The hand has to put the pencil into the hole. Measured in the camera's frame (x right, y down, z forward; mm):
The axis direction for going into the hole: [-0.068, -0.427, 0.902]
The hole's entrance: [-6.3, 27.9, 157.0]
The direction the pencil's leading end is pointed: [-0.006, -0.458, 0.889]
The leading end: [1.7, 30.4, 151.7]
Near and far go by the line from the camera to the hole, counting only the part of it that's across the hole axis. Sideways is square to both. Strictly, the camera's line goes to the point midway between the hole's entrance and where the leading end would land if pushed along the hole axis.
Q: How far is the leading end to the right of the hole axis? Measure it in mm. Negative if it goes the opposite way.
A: 8
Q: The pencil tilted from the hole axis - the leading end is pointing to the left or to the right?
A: right
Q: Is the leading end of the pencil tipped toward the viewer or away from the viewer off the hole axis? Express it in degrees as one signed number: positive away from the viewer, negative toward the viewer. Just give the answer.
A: -2
